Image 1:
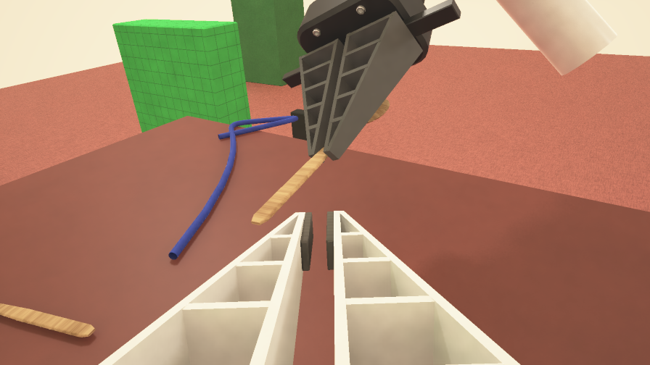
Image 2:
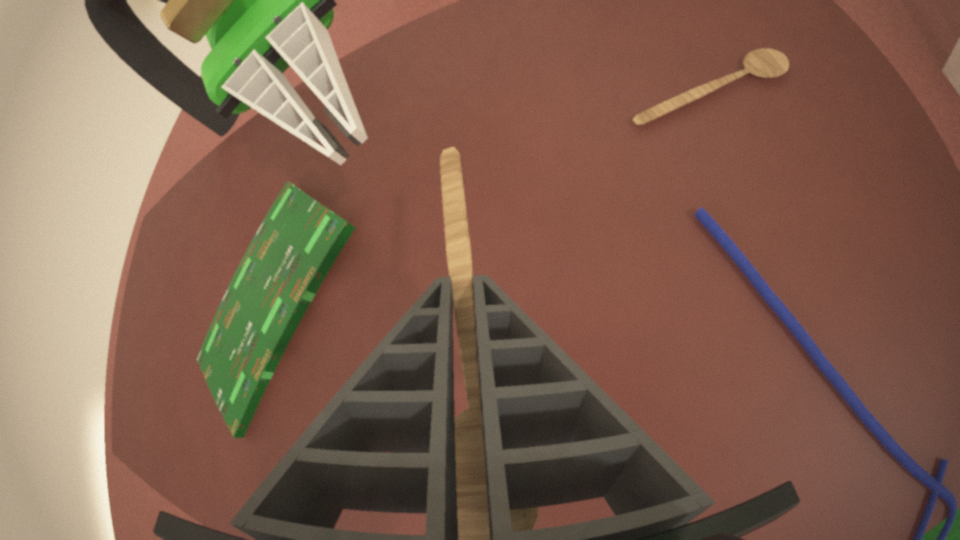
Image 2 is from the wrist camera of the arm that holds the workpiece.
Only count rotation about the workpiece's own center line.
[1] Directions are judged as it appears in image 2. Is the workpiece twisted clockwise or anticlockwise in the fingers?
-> Anticlockwise
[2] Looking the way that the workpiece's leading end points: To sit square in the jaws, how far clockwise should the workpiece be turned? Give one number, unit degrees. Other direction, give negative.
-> 18
